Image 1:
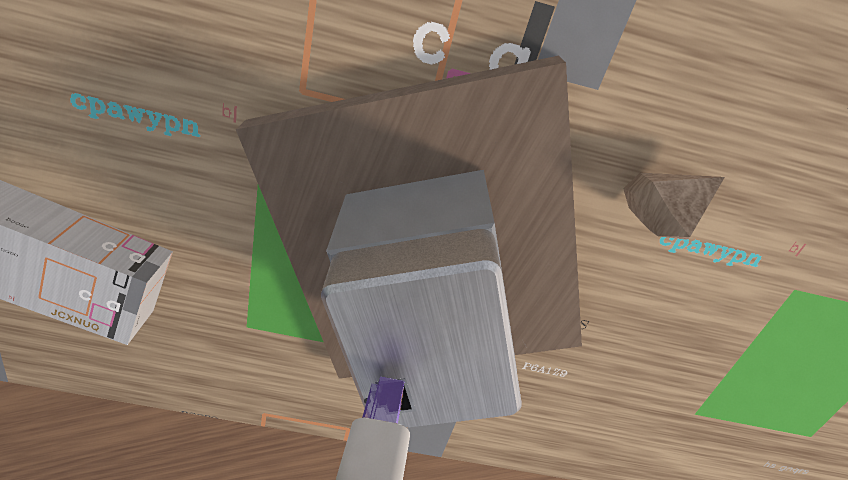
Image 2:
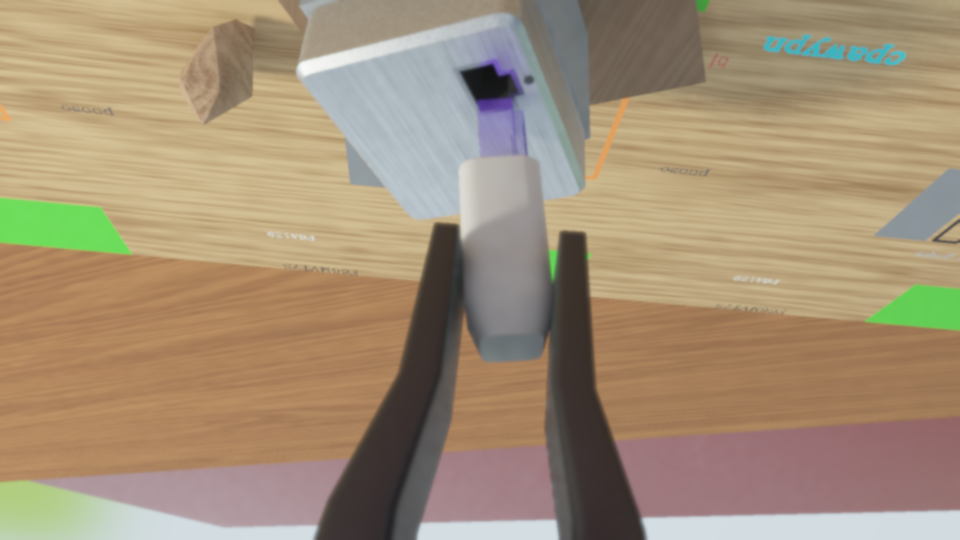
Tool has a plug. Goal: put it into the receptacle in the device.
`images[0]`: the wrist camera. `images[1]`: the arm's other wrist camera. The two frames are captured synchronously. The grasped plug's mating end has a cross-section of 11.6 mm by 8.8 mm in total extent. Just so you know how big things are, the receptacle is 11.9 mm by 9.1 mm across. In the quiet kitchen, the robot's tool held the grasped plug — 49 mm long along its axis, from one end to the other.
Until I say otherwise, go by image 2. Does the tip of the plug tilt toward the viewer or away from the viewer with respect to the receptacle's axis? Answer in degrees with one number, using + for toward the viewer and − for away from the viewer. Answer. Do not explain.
-1.3
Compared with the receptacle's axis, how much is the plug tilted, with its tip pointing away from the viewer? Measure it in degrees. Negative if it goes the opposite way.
1.3
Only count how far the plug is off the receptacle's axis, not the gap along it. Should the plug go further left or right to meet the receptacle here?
left
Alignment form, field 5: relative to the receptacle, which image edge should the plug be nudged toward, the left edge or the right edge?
Left edge
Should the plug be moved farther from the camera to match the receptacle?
No
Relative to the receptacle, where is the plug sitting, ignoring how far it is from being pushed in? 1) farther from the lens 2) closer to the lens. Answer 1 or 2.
1
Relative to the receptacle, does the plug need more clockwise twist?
No.
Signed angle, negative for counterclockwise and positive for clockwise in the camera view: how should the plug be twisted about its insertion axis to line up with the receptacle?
-18.3°
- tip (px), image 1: (390, 392)
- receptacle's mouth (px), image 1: (395, 396)
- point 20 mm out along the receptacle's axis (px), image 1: (390, 459)
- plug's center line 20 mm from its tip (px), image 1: (376, 457)
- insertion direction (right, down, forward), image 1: [0.02, -0.52, 0.85]
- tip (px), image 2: (494, 119)
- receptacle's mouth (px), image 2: (486, 88)
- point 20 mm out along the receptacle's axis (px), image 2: (481, 173)
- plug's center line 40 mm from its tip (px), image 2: (508, 301)
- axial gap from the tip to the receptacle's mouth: 3 mm
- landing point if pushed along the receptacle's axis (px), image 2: (495, 107)
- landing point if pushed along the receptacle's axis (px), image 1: (391, 383)
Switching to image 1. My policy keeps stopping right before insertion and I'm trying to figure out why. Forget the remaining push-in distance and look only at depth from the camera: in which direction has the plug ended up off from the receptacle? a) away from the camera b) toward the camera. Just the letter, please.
b
